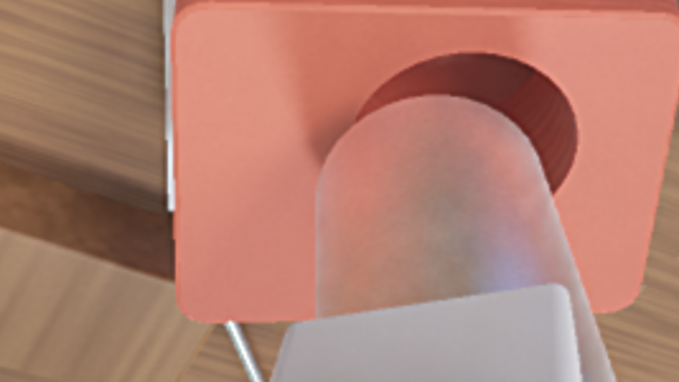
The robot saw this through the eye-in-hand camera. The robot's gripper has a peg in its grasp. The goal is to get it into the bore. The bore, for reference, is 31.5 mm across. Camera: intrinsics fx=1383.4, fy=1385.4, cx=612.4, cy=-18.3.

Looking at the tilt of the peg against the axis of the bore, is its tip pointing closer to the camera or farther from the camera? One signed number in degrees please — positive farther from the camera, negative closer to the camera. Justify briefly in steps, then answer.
Tip at (431, 201)
20 mm back along its center line: (445, 280)
If it were straight, that would be at (443, 310)
The difference has a component of 26.3 px closer to the camera
At about 6.29 px/mm, that's 26.3 / 6.29 = 4.2 mm
Its back end leans asin(4.2 / 20) = 12° that way, so its tip points farther from the camera
Answer: 12
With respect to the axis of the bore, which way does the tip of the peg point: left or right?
left
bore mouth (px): (465, 147)
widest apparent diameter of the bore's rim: 231 px
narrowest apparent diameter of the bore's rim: 181 px
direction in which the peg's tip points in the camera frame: [-0.20, -0.32, 0.93]
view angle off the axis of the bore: 38 deg
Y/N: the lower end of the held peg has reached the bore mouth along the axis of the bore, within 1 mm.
no
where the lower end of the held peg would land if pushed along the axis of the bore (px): (426, 153)
